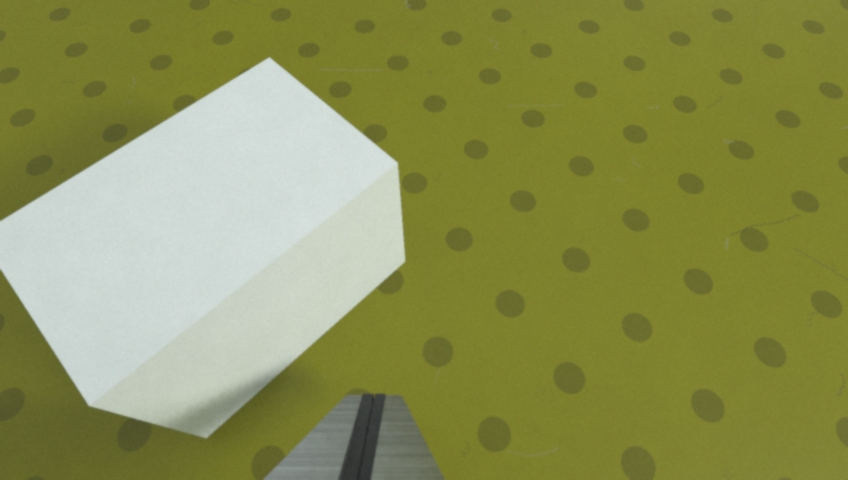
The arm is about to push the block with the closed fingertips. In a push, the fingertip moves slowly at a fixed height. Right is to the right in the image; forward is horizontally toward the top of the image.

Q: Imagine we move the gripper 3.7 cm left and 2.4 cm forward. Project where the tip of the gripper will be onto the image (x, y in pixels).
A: (216, 291)

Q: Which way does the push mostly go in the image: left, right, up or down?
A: left

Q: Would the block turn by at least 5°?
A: Yes.

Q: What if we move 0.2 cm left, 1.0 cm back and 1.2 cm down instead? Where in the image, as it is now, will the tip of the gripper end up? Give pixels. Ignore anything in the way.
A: (367, 461)

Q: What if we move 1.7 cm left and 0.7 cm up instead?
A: (279, 397)

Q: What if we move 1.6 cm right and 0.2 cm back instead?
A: (454, 414)
